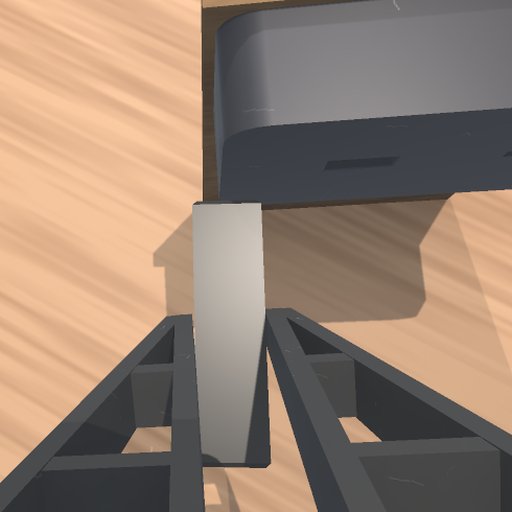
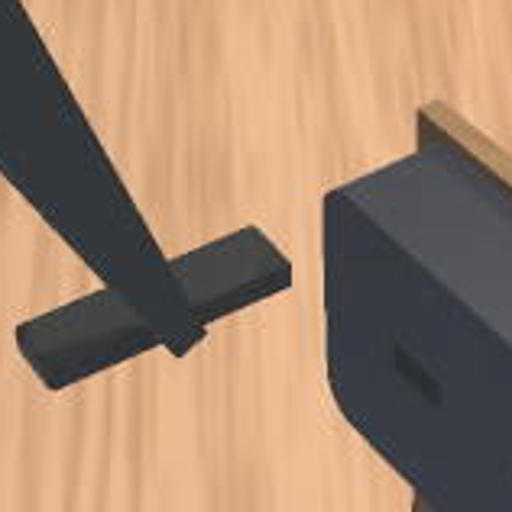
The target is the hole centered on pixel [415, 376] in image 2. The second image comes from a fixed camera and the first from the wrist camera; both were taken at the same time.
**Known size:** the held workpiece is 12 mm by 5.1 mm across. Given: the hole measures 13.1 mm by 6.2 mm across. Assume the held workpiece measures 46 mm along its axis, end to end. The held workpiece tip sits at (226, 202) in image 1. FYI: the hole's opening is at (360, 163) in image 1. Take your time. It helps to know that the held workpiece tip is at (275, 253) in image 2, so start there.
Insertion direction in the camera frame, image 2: [0.83, -0.42, 0.36]
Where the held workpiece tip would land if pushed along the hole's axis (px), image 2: (322, 232)
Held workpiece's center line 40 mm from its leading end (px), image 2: (61, 347)
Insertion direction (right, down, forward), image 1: [-0.03, -0.97, 0.22]
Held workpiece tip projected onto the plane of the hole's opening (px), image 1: (222, 152)
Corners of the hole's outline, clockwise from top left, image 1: (328, 161), (399, 156), (391, 166), (323, 170)

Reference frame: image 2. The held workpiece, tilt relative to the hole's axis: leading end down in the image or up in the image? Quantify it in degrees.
Down, 1°
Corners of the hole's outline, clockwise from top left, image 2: (392, 341), (439, 386), (438, 412), (392, 367)
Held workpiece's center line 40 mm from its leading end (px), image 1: (232, 432)

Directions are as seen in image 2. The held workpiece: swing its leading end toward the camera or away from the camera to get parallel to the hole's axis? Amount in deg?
Away, 2°

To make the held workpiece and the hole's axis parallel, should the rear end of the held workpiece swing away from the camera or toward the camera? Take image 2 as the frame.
Toward
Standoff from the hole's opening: 9.4 mm
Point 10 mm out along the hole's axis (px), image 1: (365, 213)
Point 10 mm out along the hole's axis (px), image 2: (365, 401)

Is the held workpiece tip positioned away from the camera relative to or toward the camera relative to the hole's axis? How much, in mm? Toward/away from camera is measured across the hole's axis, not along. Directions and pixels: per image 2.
Away, 8.4 mm
